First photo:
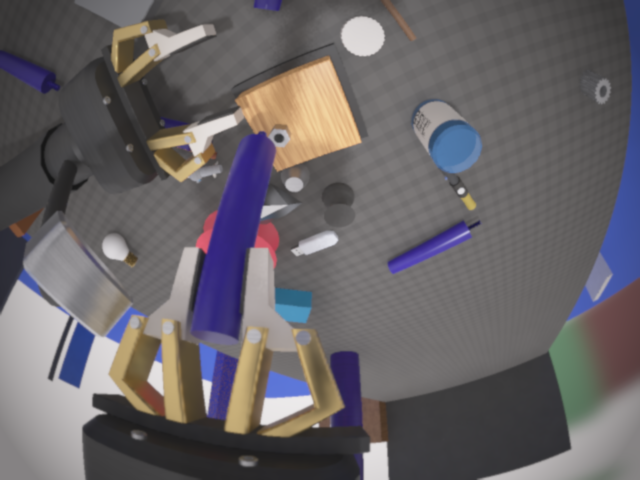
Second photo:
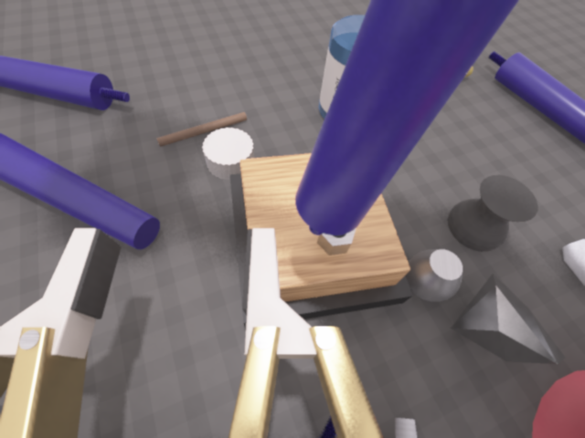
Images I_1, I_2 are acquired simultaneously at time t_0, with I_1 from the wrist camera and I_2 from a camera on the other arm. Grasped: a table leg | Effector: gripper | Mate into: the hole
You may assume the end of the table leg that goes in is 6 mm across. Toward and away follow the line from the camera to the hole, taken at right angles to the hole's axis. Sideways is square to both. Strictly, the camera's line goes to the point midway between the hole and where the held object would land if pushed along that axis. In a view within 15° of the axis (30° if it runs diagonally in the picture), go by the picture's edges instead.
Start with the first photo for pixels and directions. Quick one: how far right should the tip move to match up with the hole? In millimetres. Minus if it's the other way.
10.9
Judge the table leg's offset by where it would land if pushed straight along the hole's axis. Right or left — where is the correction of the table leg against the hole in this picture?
Right
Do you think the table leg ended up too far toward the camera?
Yes
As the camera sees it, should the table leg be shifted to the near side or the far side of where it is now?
the far side
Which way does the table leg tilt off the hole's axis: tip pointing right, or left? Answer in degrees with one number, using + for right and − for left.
-2
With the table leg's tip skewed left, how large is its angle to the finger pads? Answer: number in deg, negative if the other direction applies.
0
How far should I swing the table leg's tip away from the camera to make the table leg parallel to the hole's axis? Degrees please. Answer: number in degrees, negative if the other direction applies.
6
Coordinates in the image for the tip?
[262, 134]
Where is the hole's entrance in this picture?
[279, 138]
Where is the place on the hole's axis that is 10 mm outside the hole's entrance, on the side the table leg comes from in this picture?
[277, 145]
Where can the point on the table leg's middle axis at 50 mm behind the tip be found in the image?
[245, 191]
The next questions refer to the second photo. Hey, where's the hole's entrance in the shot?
[338, 229]
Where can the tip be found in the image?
[316, 228]
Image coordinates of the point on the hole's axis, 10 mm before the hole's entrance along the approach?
[343, 216]
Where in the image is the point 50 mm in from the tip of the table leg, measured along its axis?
[374, 120]
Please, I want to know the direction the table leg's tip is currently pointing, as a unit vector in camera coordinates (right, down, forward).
[-0.18, 0.48, 0.86]
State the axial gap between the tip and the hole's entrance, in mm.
11.9 mm
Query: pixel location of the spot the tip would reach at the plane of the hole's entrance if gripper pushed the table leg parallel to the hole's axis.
[312, 243]
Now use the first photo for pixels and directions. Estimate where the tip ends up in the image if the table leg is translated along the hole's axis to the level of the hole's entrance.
[265, 126]
